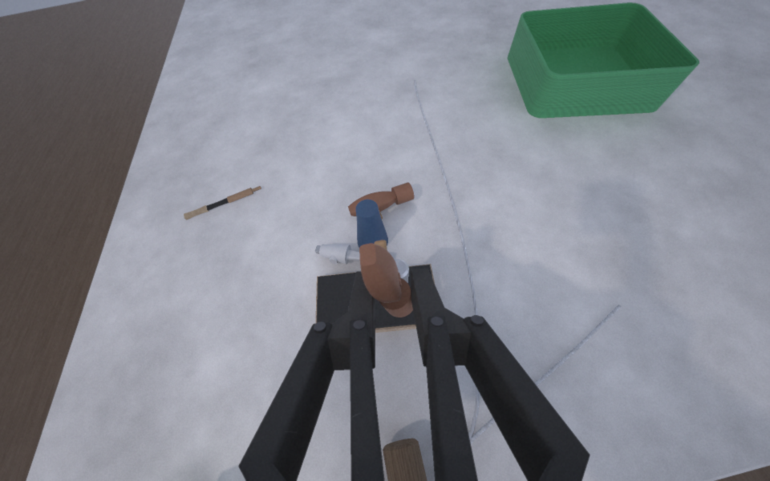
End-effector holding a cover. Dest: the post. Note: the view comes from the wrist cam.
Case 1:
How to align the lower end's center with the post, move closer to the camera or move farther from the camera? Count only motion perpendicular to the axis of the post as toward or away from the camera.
Farther

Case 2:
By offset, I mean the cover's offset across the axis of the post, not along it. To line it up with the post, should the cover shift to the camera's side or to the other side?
the other side

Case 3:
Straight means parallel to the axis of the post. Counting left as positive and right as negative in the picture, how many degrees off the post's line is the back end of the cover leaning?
11°

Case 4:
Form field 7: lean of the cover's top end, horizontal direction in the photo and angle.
Left, 11°

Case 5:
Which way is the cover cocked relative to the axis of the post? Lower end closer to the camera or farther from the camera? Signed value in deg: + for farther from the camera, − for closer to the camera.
0

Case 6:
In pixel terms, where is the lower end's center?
[399, 301]

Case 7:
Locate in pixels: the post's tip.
[398, 267]

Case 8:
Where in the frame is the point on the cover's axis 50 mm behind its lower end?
[377, 269]

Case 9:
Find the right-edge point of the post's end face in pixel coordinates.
[406, 267]

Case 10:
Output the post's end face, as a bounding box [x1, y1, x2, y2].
[390, 260, 406, 275]

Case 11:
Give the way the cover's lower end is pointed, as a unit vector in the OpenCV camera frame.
[0.27, 0.47, 0.84]

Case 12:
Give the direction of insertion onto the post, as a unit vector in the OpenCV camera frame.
[0.08, 0.48, 0.87]

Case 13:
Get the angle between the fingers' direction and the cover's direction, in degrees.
60°

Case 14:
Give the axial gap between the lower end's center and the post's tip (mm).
4.5 mm

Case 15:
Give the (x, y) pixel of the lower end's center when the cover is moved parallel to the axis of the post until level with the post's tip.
[400, 304]
